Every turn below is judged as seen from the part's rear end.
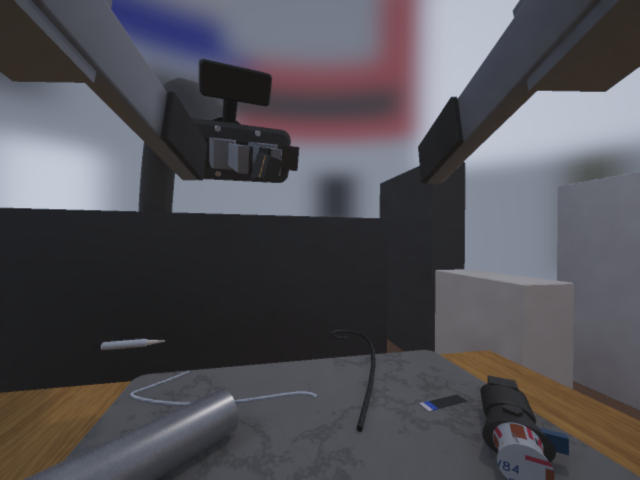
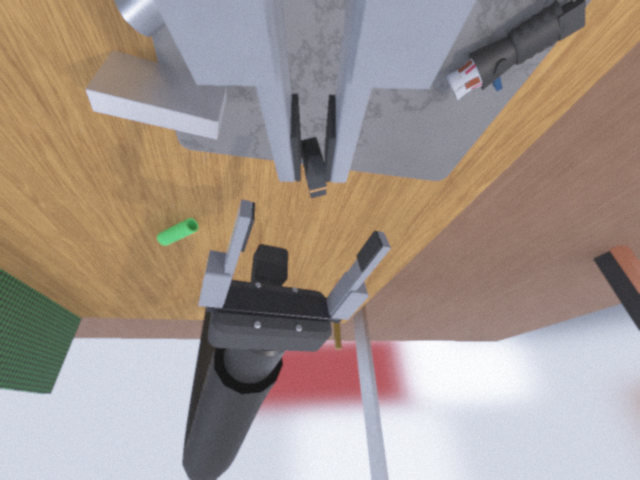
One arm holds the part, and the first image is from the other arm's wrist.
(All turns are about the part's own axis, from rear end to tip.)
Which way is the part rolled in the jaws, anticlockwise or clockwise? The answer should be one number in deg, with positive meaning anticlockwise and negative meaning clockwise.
14

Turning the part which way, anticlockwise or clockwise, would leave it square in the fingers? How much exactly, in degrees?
Clockwise, 14°

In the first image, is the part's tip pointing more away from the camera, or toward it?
Toward
